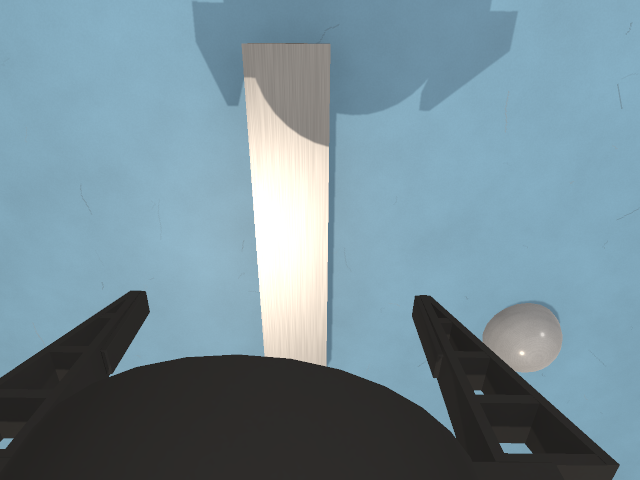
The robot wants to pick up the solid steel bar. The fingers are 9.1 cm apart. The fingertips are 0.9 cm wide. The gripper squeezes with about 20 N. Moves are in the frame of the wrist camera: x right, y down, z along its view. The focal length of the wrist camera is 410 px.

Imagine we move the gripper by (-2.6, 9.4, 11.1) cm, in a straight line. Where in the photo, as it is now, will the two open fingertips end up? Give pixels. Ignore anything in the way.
(181, 427) and (329, 429)

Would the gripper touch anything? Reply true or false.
false
